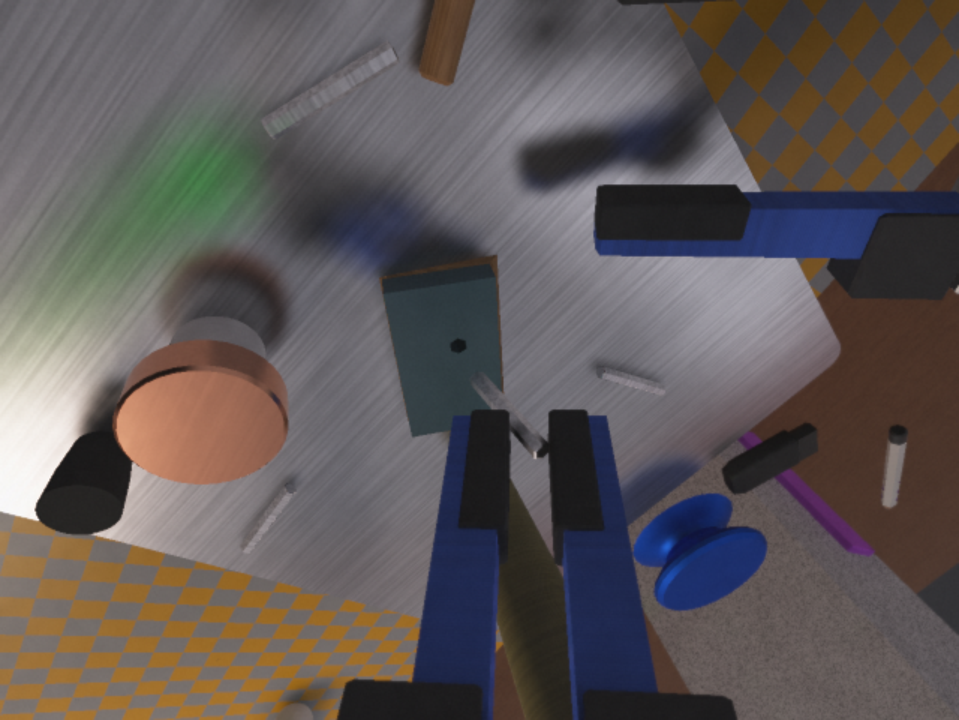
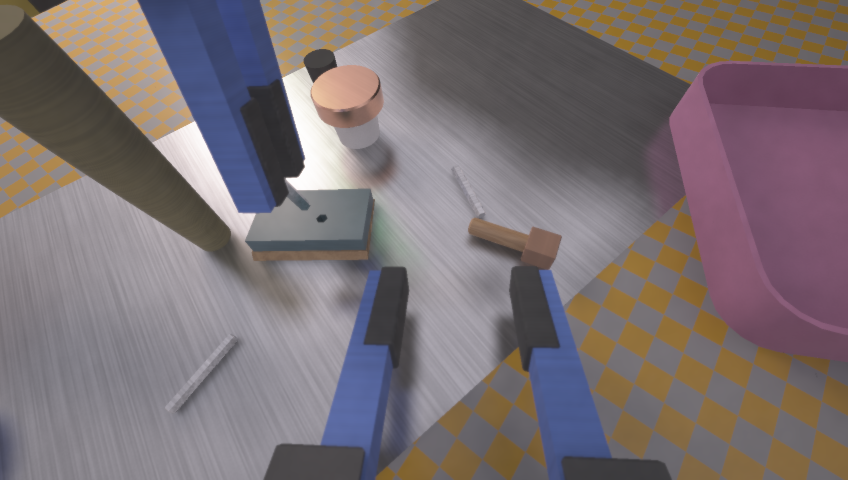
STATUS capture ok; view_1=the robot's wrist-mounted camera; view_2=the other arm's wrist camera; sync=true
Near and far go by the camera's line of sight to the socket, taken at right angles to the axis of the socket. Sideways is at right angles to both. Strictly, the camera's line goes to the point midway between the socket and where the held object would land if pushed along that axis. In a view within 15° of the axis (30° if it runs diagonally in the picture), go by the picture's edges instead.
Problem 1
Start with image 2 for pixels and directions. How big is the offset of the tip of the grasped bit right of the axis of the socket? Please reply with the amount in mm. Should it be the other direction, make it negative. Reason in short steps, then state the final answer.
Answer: Tip at (305, 206), socket at (321, 218)
Gap along the axis ≈ 14.1 mm
Pushed straight in, it lands at (314, 223)
Its miss has a component of 8.8 px left
Scale that way ≈ 1.96 px/mm
Offset = 8.8 / 1.96 = 4.5 mm
Answer: -4.5
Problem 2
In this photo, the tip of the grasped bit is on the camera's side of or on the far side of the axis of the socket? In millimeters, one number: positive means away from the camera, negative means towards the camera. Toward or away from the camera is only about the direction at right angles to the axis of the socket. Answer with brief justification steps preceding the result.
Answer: Image 2: tip at (305, 206), socket at (321, 218)
Image 1: tip at (476, 377), socket at (458, 346)
Let g be the gap along the axis, d the offset away from image 2's camera, and s the offset to the right in image 2
s ≈ -4.5 mm
In image 2 it looks 8.8 mm out along the axis: 0.68 g + 0.73 d + 0.01 s = 8.8
In image 1 it looks 2.8 mm across the axis (right is positive): -0.91 d - 0.41 s = 2.8
Solving: g = 14.1 mm, d = -1.0 mm
Answer: -1.0
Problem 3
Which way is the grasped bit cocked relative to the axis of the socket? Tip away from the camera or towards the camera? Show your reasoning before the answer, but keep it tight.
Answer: If it were straight, the grasped bit would be seen about 46° from end-on
It's seen about 32° from end-on
Its back end leans 46 - 32 = 14° towards the camera, so its tip points away from the camera
Answer: Away
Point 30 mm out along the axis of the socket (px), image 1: (474, 404)
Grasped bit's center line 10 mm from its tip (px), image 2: (296, 197)
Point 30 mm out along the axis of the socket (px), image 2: (302, 178)
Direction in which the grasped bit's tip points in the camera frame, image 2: [0.08, 0.31, 0.95]
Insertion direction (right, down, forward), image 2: [0.06, 0.59, 0.81]
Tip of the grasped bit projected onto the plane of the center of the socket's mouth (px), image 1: (468, 352)
